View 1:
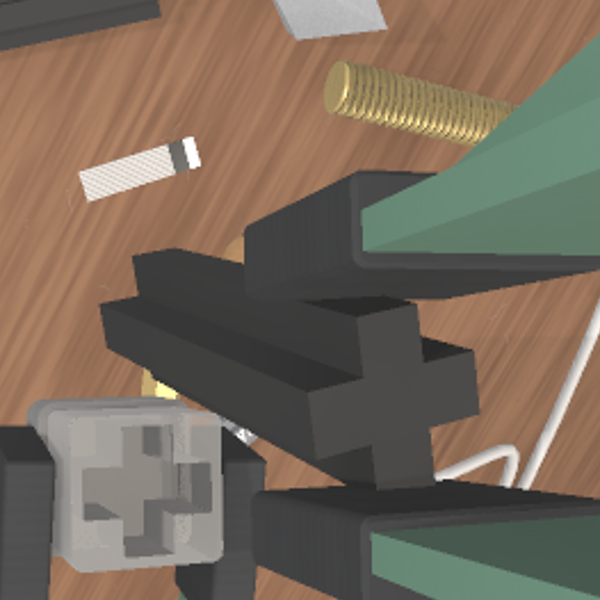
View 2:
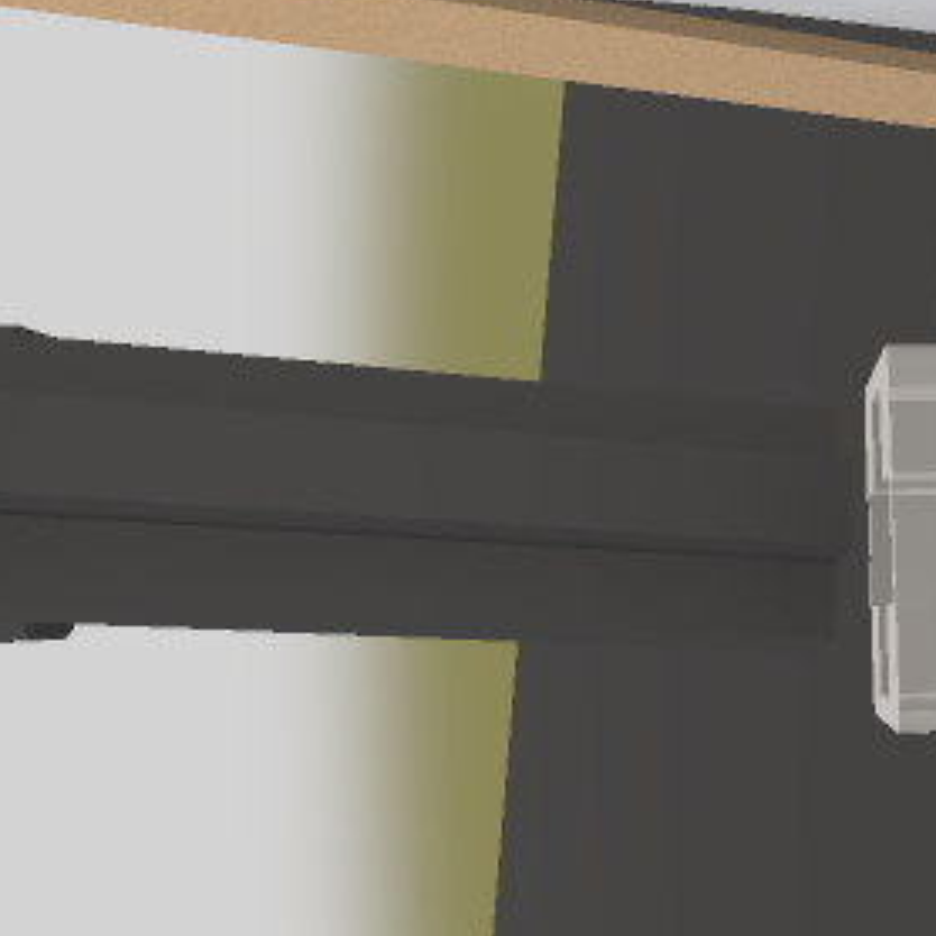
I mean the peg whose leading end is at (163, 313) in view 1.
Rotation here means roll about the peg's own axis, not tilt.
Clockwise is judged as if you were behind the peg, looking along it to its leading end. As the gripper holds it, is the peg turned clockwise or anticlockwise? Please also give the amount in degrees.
anticlockwise, 12°

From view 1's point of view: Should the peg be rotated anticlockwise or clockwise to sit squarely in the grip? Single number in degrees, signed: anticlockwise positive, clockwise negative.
-12

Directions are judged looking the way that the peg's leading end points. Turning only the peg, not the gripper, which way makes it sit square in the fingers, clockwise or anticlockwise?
clockwise
